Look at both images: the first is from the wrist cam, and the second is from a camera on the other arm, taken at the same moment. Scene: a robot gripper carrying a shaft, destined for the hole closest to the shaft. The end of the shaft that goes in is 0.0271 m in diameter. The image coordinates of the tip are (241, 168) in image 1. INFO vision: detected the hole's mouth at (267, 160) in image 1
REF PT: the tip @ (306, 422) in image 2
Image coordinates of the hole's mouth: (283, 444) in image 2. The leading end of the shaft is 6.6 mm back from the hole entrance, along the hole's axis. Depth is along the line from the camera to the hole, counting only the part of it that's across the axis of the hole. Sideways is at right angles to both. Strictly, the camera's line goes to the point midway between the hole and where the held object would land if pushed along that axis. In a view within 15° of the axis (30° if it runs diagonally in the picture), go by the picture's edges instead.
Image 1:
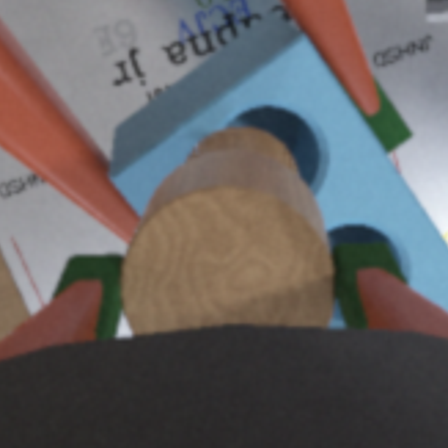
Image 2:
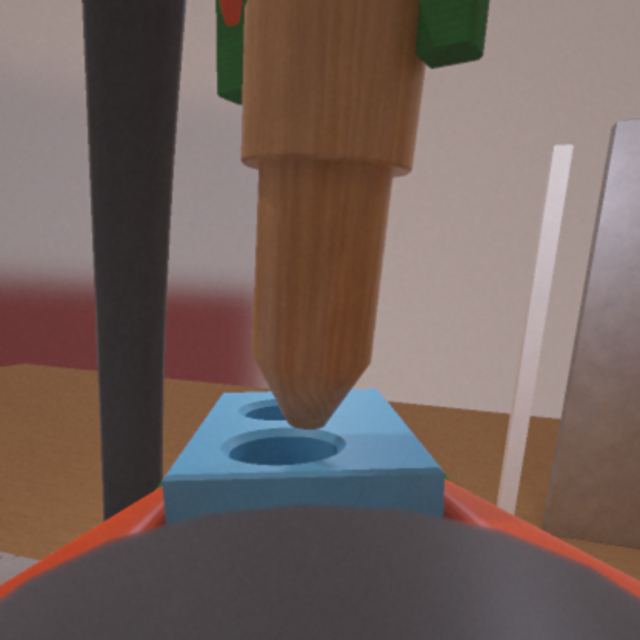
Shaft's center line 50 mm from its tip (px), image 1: (234, 232)
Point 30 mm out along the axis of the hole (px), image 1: (286, 196)
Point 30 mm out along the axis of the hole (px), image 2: (278, 322)
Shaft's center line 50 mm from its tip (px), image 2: (323, 194)
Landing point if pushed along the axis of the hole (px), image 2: (306, 448)
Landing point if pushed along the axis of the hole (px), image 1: (238, 161)

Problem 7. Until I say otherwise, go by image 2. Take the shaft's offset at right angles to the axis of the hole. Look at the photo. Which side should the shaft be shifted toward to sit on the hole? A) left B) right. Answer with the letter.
A

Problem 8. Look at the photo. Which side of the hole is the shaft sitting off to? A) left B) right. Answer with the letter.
B

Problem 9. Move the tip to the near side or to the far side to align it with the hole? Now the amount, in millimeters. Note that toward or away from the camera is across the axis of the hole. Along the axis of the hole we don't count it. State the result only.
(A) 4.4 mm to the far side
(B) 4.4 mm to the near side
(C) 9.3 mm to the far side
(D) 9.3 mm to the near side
A

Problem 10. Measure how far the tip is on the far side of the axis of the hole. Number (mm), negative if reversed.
-4.4

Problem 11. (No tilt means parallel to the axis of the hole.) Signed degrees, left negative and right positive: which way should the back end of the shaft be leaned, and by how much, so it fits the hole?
-5°

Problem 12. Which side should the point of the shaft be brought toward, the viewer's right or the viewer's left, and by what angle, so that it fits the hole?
The viewer's right, 5°

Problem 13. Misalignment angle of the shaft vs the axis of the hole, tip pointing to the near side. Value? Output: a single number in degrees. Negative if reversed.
-6

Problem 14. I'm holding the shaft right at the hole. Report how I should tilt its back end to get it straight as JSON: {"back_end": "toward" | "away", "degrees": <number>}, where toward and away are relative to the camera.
{"back_end": "away", "degrees": 6}

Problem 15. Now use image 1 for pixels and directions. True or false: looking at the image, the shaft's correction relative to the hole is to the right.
True

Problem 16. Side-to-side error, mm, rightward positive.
-6.6 mm
